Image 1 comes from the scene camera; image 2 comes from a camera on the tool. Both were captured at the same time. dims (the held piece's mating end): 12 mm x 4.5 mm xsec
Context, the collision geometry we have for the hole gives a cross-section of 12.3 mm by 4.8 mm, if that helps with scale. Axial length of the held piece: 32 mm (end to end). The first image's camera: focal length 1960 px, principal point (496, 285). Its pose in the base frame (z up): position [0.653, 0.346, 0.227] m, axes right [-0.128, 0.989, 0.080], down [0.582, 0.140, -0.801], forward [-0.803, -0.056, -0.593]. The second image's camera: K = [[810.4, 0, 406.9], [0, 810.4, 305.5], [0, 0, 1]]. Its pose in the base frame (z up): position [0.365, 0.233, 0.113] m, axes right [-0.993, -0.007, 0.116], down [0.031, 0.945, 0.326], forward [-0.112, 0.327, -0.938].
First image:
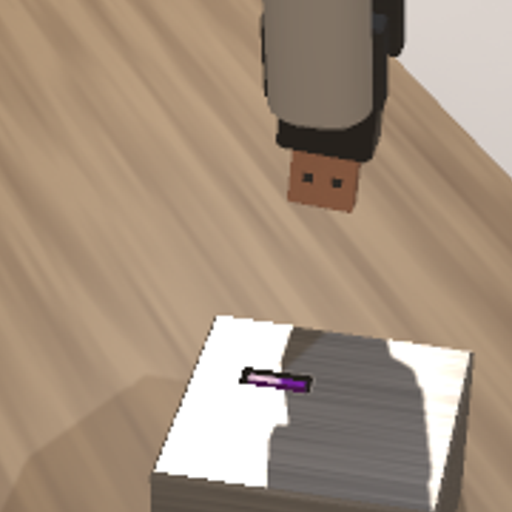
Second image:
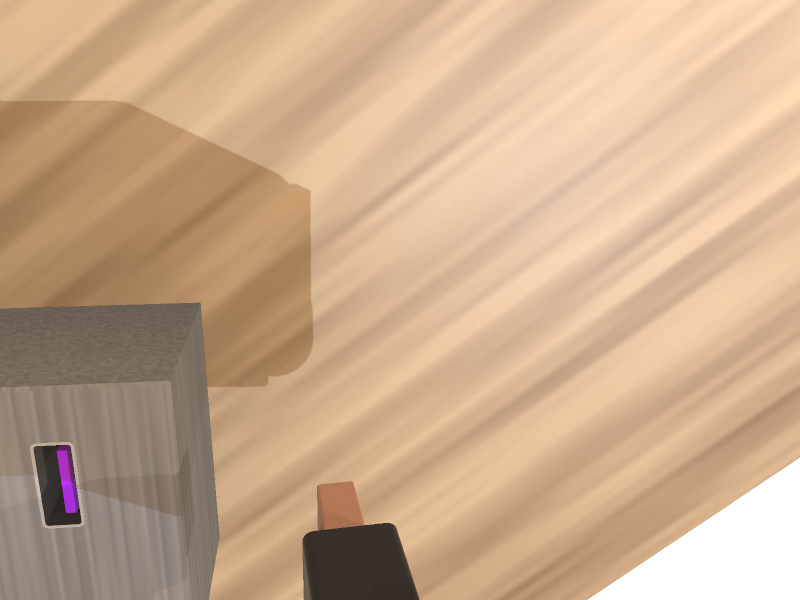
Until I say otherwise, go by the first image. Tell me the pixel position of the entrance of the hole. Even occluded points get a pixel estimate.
(275, 380)

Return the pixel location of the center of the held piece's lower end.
(321, 202)

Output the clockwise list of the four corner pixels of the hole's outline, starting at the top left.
(243, 366), (314, 376), (308, 394), (237, 383)

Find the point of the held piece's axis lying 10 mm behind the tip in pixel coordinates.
(327, 153)

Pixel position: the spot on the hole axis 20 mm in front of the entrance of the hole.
(277, 285)

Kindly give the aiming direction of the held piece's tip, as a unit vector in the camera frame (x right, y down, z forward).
[-0.14, 0.85, 0.51]

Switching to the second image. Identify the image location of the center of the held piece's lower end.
(335, 522)

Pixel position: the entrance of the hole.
(58, 485)

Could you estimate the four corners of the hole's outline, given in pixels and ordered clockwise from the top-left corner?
(32, 446), (70, 444), (82, 523), (45, 526)

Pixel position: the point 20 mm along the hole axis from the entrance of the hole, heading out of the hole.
(6, 582)

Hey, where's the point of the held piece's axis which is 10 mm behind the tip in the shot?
(346, 575)

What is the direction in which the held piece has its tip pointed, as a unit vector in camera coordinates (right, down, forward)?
[-0.21, -0.37, 0.91]

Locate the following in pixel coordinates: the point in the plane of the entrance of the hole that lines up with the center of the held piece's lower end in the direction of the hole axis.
(332, 471)

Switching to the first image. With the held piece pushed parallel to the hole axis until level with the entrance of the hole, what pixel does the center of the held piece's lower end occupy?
(320, 256)

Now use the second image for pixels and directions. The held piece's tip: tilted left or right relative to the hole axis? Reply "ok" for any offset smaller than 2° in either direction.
Left

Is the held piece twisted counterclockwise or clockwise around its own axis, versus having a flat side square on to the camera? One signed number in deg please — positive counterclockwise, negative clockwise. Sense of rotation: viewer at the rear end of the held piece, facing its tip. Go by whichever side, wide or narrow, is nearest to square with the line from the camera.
-10

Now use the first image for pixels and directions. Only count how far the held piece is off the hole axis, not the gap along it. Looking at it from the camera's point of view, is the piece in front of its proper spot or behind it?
behind
